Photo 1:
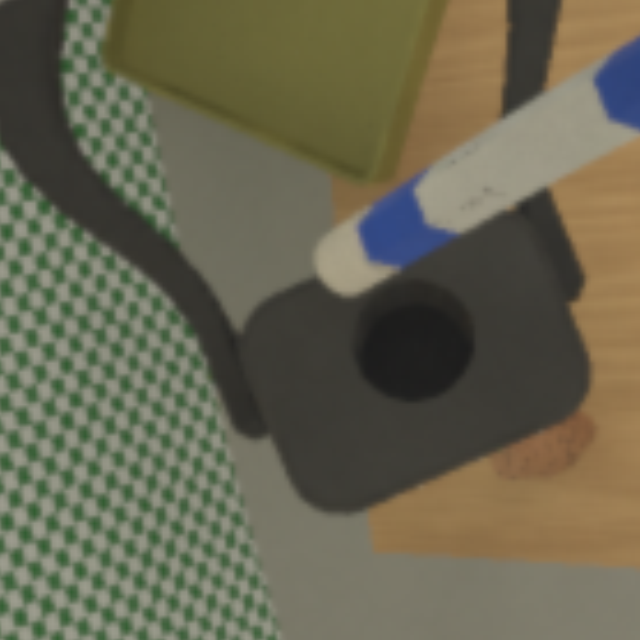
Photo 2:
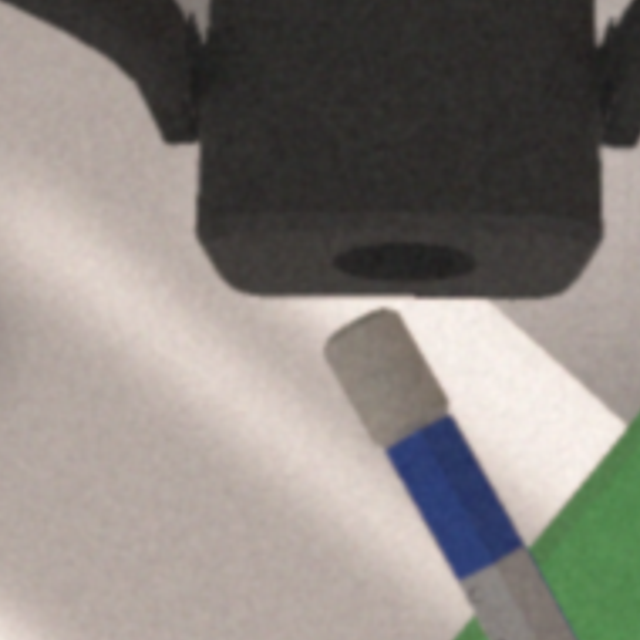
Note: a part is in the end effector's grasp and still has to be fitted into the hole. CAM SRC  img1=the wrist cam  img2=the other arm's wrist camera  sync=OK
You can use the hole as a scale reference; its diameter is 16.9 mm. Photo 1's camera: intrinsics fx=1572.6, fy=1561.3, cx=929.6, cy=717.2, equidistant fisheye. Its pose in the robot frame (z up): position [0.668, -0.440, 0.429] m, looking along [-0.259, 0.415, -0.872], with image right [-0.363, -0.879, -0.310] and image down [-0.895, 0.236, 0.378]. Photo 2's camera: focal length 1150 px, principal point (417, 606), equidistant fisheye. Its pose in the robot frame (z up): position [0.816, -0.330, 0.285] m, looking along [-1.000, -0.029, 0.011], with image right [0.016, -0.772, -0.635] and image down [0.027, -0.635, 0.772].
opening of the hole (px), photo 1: (413, 340)
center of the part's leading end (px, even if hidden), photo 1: (342, 264)
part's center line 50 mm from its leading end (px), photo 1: (551, 136)
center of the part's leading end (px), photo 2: (356, 324)
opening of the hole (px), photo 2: (405, 263)
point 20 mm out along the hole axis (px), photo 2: (403, 436)
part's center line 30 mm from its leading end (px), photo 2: (499, 580)
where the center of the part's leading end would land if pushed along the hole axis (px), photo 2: (357, 232)
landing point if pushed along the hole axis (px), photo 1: (346, 274)
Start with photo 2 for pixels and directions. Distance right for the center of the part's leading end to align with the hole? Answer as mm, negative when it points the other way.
5.2
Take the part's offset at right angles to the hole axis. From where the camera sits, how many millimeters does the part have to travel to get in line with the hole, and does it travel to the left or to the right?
5.2 mm, to the right
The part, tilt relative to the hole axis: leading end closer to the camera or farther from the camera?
closer
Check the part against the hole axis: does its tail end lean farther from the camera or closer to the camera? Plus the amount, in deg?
farther, 3°
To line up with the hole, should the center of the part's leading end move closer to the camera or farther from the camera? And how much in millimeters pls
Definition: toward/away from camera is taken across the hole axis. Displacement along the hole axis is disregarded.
farther, 12.2 mm
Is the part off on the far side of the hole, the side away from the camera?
No
